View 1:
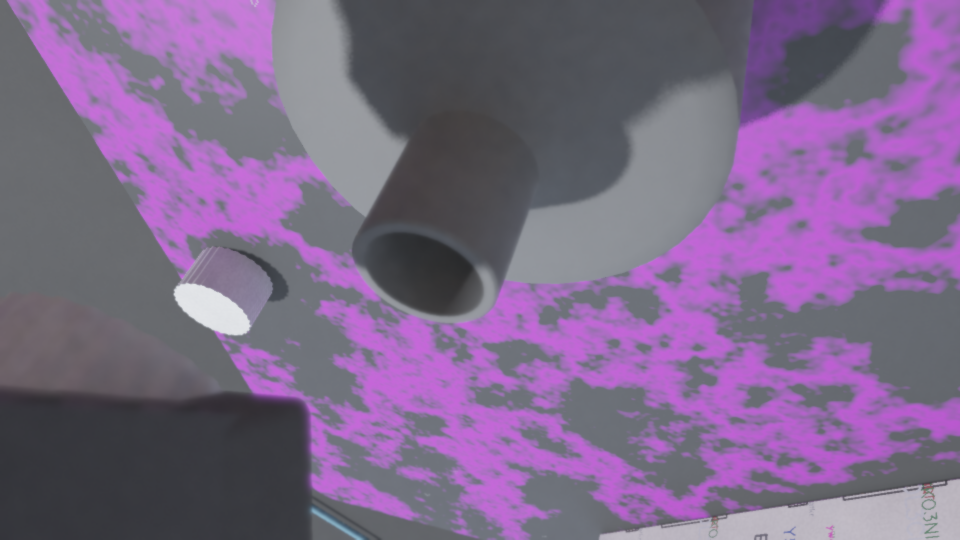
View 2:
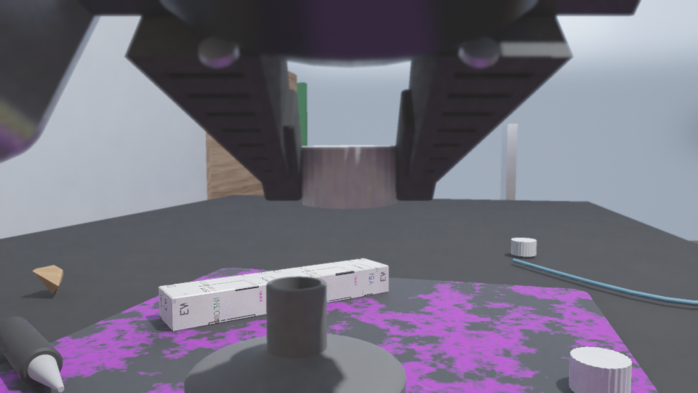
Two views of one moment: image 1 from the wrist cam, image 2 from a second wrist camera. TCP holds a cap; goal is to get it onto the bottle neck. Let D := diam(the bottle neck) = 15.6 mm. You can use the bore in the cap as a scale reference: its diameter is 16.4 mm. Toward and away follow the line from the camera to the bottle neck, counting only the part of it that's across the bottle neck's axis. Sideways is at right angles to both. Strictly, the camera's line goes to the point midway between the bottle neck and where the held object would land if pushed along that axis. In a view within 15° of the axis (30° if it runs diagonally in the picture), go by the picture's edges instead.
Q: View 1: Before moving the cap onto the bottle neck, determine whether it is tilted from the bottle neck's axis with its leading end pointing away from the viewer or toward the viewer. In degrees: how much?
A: 1° away

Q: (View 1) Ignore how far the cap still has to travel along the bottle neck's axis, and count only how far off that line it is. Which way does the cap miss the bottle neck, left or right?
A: left

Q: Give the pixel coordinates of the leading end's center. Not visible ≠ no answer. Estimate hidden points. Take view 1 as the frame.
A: (123, 382)

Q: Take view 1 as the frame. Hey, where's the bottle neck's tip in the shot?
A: (423, 276)

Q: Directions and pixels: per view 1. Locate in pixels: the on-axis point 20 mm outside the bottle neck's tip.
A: (342, 455)

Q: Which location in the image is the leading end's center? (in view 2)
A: (349, 202)

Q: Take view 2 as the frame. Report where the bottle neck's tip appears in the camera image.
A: (296, 282)

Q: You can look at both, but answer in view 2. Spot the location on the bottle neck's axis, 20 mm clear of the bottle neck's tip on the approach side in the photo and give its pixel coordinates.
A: (295, 205)

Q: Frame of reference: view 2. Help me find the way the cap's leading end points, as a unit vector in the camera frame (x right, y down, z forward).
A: [0.01, 0.99, 0.10]

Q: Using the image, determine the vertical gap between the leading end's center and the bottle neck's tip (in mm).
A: 21.9

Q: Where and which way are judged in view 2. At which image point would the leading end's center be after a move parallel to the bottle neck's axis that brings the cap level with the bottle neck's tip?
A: (349, 295)

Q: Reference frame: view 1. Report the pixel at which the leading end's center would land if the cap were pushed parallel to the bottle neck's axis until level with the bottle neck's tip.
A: (255, 194)

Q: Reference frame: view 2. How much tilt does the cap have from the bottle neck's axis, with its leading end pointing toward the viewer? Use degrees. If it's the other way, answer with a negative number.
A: -1

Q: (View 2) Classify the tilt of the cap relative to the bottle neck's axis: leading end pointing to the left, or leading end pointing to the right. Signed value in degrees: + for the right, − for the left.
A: 1

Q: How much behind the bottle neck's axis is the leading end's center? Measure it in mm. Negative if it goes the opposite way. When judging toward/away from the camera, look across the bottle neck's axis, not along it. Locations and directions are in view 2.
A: -12.8
